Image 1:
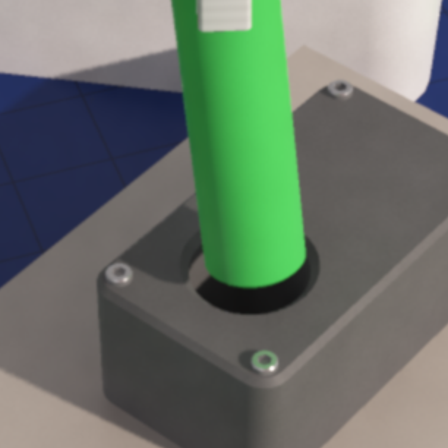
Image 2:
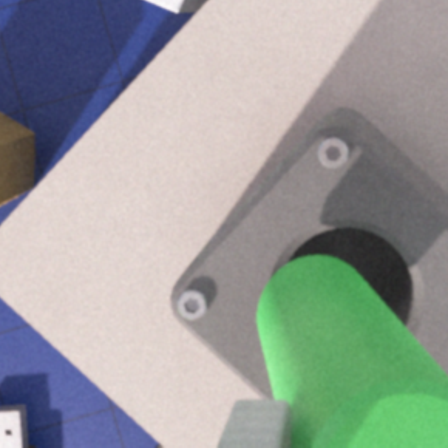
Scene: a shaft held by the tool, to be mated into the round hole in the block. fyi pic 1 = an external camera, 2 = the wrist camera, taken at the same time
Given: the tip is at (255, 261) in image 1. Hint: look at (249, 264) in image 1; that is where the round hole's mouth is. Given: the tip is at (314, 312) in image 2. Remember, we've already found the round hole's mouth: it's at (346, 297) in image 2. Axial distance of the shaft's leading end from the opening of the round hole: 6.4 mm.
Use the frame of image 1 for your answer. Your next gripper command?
Tilt the shaft's tail end 6° to the right and 11° nearer to the camera, pivoting on its tip. Move the shaft 5.6 mm further from the camera. Then slide it straight in.
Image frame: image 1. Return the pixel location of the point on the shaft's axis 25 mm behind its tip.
(244, 163)
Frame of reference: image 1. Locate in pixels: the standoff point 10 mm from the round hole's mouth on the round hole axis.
(250, 231)
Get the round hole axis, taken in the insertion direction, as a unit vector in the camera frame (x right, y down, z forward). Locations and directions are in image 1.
[-0.01, 0.70, 0.71]
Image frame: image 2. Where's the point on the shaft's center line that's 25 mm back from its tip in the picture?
(332, 347)
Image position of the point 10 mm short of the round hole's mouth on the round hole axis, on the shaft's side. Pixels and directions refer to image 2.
(343, 314)
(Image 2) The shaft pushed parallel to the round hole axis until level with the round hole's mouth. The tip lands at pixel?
(317, 301)
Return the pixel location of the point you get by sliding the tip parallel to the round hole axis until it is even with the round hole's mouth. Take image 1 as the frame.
(255, 282)
